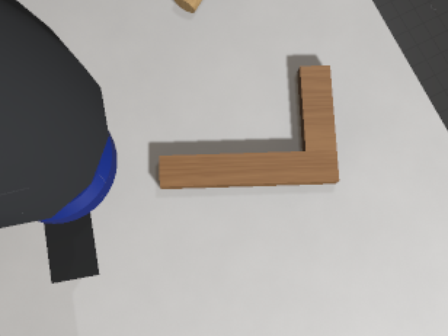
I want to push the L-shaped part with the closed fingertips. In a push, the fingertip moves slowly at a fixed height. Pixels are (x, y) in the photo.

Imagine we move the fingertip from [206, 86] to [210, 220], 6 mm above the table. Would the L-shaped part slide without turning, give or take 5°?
No
